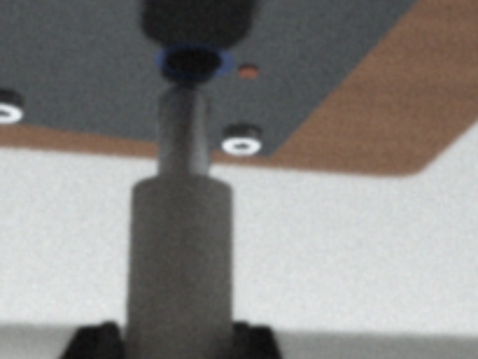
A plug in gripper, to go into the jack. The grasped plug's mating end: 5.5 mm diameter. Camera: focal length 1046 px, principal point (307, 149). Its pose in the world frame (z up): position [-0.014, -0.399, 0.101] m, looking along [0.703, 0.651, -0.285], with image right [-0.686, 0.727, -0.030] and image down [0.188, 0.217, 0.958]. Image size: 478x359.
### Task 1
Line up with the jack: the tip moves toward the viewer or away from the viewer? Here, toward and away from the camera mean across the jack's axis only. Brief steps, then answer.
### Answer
Tip at (185, 93), jack at (194, 60)
Gap along the axis ≈ 1.2 mm
Pushed straight in, it lands at (185, 82)
Its miss has a component of 22.3 px away from the viewer
Scale that way ≈ 4.34 px/mm
Offset = 22.3 / 4.34 = 5.1 mm
Answer: toward

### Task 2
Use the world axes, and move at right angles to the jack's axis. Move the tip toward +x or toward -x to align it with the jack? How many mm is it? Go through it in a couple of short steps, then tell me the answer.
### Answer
Move to the right ≈ 0.8 mm, along [-0.59, 0.80, -0.03]
Move away from the viewer ≈ -5.1 mm, along [0.80, 0.59, 0.11]
x: 0.8 × -0.59 + -5.1 × 0.8 = -4.6 mm
Answer: -x, 4.6 mm

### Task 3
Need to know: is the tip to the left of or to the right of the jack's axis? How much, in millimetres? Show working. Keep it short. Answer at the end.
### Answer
Tip at (185, 93), jack at (194, 60)
Gap along the axis ≈ 1.2 mm
Pushed straight in, it lands at (185, 82)
Its miss has a component of 7.8 px to the left
Scale that way ≈ 9.73 px/mm
Offset = 7.8 / 9.73 = 0.8 mm
Answer: left, 0.8 mm

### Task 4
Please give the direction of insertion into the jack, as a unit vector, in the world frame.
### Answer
[0.10, 0.04, -0.99]

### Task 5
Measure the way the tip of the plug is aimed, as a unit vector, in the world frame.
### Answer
[0.11, 0.03, -0.99]

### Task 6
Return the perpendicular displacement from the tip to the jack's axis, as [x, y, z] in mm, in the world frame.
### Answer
[-4.6, -2.4, -0.6]

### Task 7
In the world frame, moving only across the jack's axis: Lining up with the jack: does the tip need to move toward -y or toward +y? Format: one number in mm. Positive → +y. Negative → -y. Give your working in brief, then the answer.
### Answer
Move to the right ≈ 0.8 mm, along [-0.59, 0.80, -0.03]
Move away from the viewer ≈ -5.1 mm, along [0.80, 0.59, 0.11]
y: 0.8 × 0.8 + -5.1 × 0.59 = -2.4 mm
Answer: -2.4

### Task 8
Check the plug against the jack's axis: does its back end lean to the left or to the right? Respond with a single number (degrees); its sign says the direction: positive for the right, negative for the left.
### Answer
1

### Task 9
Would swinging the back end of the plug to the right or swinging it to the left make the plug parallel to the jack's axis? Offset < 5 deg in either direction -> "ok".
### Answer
ok
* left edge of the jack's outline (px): (165, 59)
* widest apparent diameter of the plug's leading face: 37 px
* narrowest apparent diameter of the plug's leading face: 16 px
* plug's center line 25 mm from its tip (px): (179, 328)
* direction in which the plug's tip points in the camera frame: [-0.02, -0.92, 0.38]
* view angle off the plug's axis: 65 deg
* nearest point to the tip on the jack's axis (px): (193, 71)
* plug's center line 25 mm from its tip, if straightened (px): (176, 328)
